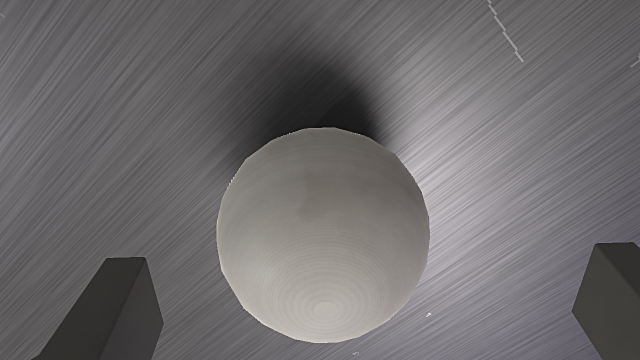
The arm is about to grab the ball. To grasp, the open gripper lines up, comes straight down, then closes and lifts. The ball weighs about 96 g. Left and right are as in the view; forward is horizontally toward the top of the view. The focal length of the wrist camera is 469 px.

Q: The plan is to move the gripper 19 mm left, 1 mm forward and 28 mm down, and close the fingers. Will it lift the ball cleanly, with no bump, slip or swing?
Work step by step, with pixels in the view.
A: Open fingertips: (111, 214) and (459, 204)
Their height above the table: 52 mm
Way in: clear.
The fingers overlap it by 14 mm from their tips.
They meet a corner or a slope.
That's too steep for friction to hold.
Answer: No

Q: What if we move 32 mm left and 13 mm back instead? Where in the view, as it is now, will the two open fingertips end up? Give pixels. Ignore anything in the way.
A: (27, 335) and (429, 323)
